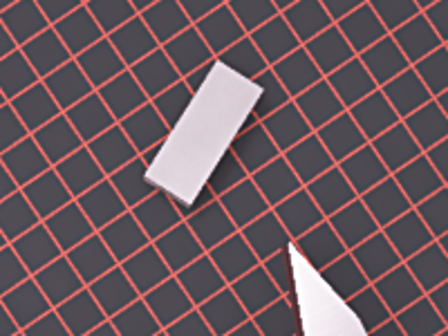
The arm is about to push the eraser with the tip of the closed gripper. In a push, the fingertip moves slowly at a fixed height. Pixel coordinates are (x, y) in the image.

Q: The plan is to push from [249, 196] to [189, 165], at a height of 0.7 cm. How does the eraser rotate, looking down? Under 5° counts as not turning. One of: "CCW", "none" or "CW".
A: CW
